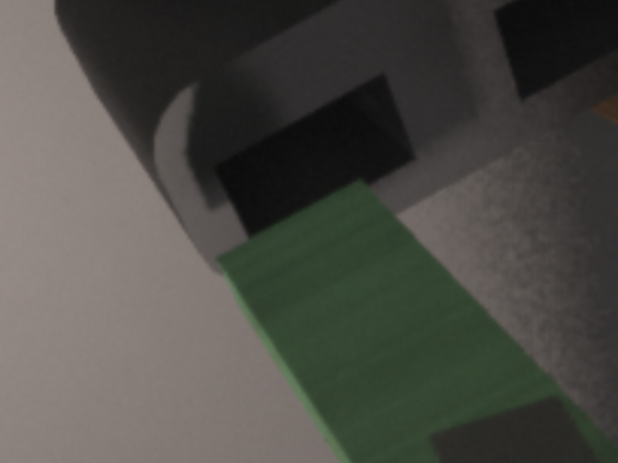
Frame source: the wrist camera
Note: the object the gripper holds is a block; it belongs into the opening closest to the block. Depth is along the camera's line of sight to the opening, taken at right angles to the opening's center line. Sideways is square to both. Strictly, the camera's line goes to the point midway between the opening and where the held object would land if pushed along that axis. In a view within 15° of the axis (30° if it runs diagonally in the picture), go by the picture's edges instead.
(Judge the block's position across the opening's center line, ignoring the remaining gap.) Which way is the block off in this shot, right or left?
It's off to the left.
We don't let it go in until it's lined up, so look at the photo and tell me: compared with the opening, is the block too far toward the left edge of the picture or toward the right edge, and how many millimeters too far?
Toward the left edge, 7.5 mm
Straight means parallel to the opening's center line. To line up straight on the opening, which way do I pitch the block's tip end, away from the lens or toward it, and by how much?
Away from the lens, 3°
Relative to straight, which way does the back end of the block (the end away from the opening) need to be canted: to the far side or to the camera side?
Camera side
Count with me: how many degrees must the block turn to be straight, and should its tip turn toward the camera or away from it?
3 degrees, away from the camera.
